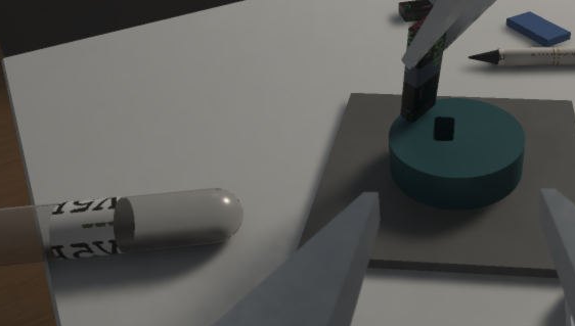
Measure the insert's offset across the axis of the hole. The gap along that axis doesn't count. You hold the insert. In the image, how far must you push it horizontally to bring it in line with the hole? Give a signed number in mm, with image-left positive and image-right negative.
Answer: -14.9 mm

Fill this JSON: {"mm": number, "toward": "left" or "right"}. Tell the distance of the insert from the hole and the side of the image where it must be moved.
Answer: {"mm": 14.9, "toward": "right"}

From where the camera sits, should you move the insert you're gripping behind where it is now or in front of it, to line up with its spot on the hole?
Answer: In front

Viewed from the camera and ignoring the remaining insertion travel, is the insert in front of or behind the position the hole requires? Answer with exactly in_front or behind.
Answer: behind

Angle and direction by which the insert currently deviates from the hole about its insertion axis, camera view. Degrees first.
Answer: 33° clockwise

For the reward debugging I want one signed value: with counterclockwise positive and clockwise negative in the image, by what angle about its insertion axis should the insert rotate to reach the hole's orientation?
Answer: 33°

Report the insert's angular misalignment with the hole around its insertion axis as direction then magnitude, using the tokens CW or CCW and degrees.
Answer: CW 33

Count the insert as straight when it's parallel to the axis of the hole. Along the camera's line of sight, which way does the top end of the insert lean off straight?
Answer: Toward the camera

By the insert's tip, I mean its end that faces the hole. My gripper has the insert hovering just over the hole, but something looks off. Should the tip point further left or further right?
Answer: Further right.

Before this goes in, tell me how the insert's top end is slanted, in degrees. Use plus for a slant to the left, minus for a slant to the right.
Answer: -6°

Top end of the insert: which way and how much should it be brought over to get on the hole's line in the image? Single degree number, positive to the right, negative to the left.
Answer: -6°
